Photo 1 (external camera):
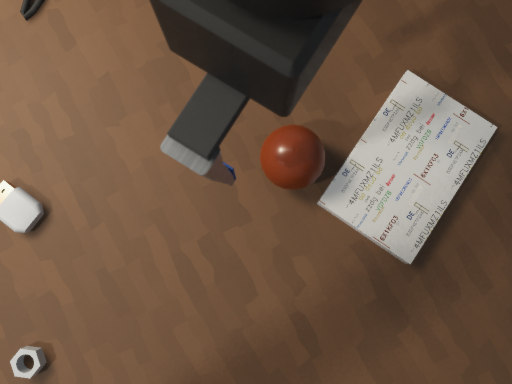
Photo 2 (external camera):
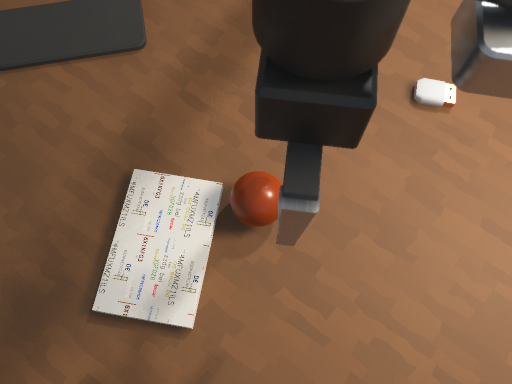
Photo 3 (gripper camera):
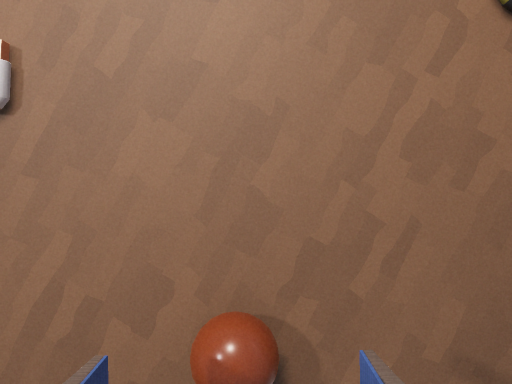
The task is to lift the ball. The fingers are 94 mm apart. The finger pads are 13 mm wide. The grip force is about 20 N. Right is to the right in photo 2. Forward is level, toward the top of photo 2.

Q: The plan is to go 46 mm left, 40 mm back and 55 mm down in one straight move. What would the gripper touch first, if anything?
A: The ball
